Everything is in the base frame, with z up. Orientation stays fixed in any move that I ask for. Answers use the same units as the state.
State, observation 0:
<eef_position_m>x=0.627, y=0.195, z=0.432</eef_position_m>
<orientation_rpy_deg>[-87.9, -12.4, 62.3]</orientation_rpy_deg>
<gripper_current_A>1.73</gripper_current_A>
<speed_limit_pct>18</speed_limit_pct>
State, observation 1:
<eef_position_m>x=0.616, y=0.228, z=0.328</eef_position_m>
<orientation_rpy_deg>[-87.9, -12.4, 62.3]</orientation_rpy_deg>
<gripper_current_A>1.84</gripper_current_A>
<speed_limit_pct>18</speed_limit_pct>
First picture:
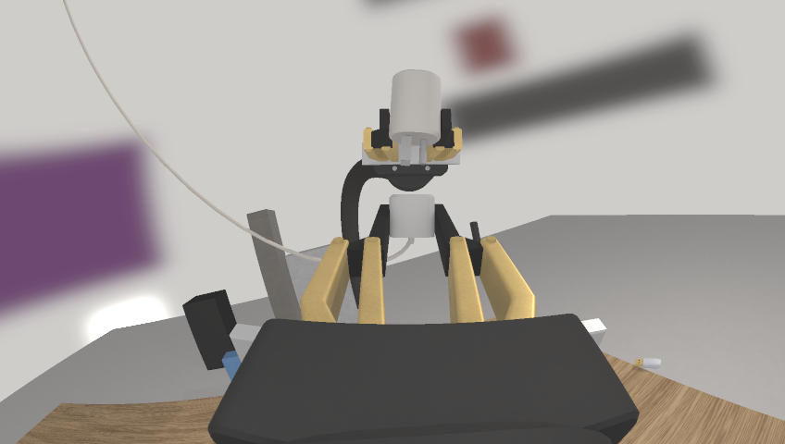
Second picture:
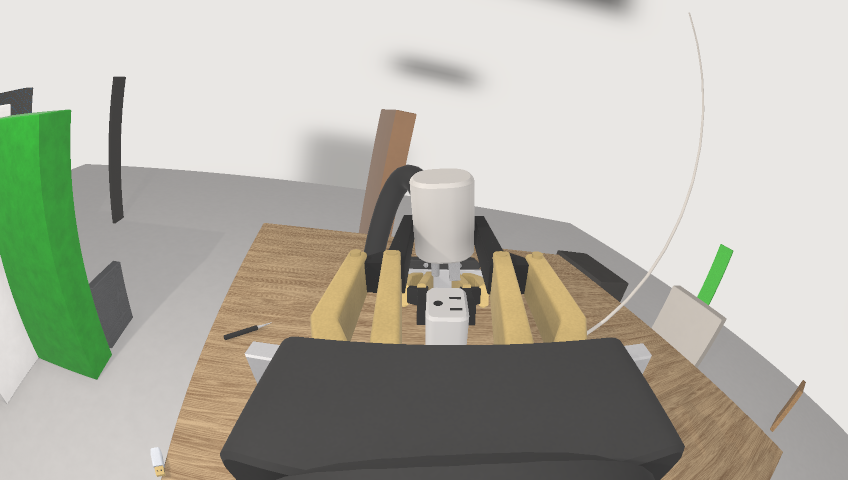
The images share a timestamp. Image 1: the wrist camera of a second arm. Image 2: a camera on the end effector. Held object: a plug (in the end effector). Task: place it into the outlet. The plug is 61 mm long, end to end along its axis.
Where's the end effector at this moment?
x=0.616, y=0.228, z=0.328
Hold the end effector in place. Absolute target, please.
x=0.616, y=0.228, z=0.328
